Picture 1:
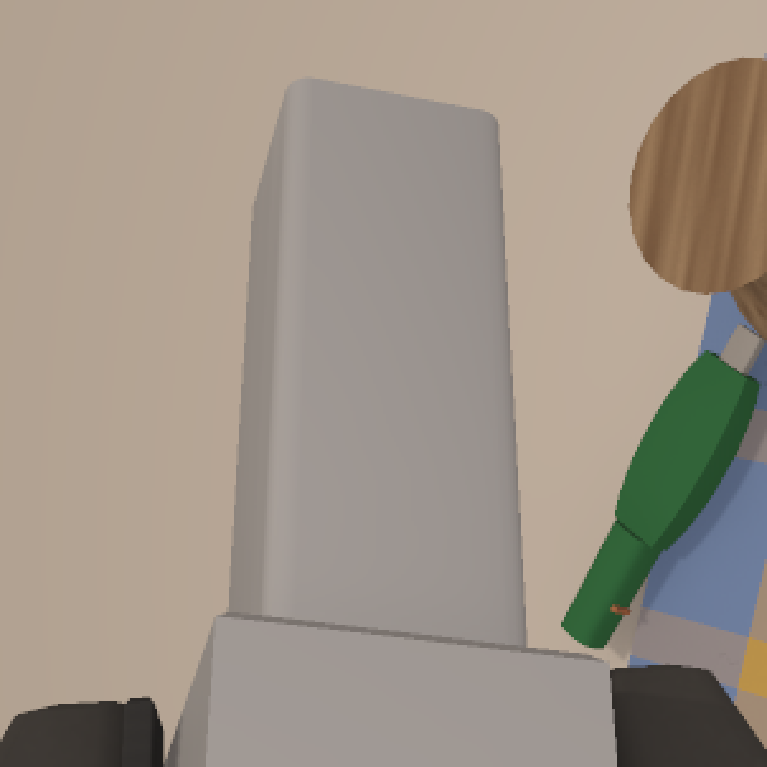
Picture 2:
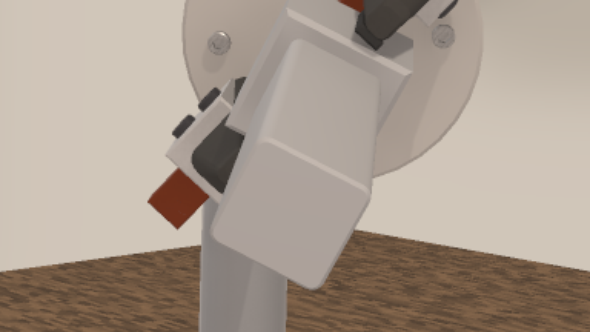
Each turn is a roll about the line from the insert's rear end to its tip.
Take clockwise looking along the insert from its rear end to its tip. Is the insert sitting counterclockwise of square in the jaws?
no
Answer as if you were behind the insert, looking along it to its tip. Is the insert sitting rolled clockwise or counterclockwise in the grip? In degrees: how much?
clockwise, 15.8°
